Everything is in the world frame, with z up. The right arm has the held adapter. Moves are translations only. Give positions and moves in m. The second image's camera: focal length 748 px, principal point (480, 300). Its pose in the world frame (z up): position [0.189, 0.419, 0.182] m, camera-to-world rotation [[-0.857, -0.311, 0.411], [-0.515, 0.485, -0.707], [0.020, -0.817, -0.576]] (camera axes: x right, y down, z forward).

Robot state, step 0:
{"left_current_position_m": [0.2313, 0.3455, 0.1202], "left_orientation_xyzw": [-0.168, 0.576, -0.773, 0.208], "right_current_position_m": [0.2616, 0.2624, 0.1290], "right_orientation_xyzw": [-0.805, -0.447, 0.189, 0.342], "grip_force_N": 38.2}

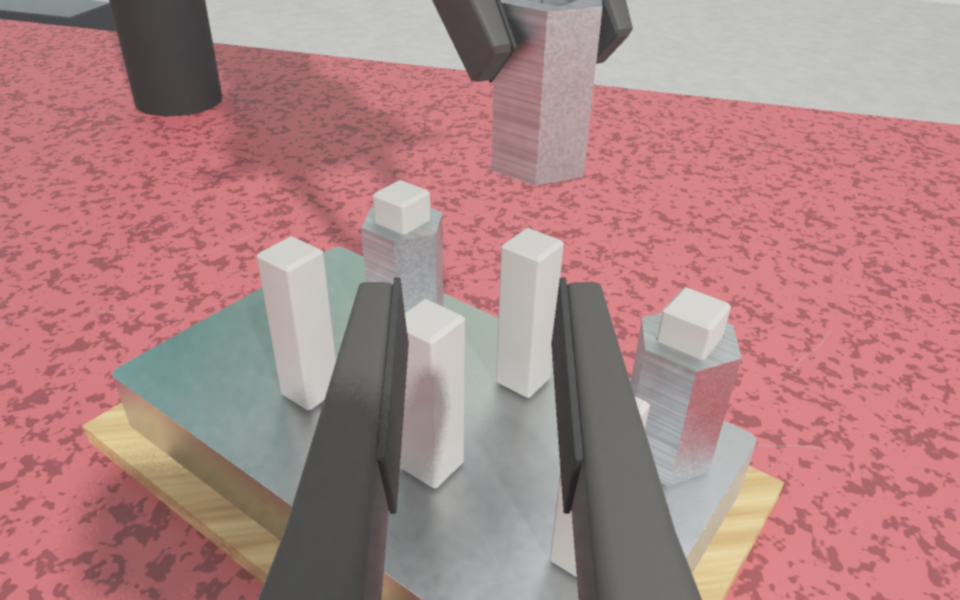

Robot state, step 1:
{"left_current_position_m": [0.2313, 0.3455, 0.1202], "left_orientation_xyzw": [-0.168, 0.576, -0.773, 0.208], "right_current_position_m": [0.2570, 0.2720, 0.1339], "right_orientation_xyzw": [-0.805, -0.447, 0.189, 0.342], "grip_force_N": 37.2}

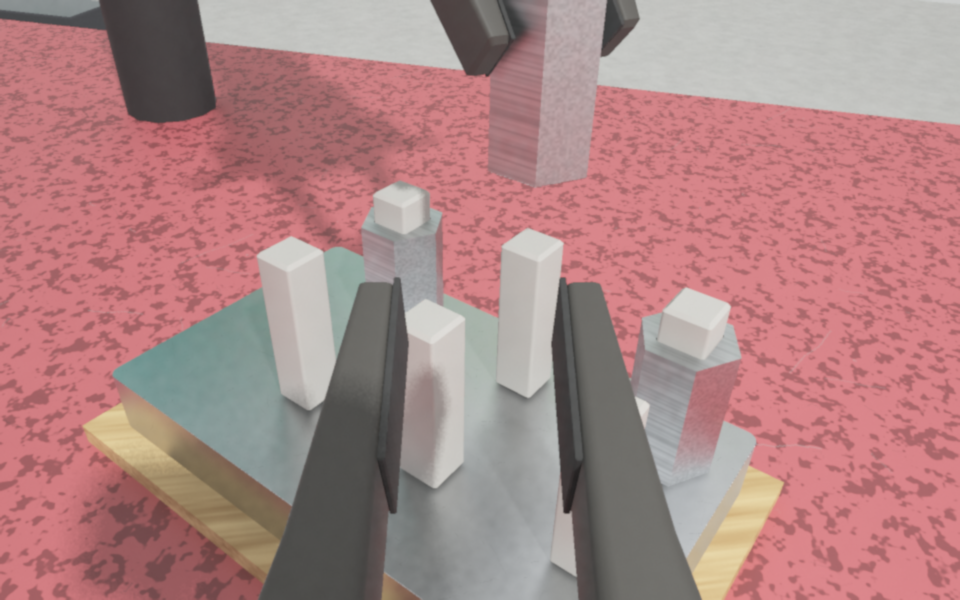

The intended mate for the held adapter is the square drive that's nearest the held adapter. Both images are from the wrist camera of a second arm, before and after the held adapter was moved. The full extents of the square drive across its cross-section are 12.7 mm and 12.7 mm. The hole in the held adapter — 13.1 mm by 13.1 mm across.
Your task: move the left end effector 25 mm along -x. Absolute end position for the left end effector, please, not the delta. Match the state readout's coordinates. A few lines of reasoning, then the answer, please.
Now at [0.2313, 0.3455, 0.1202]
Move by [-0.0250, 0.0000, 0.0000]
x: 0.2313 - 0.0250 = 0.2063
y: 0.3455 + 0.0000 = 0.3455
z: 0.1202 + 0.0000 = 0.1202
So: [0.2063, 0.3455, 0.1202]
